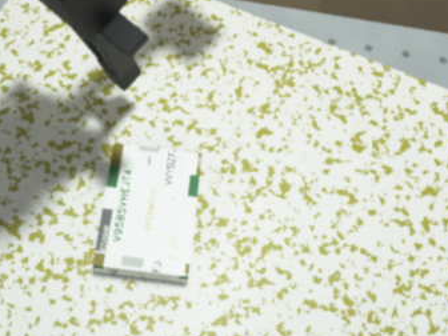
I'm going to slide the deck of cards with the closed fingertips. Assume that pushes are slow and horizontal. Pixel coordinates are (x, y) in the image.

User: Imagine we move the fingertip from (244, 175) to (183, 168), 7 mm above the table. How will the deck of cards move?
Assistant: It slides, and turns counterclockwise by about 20° (seen from above).
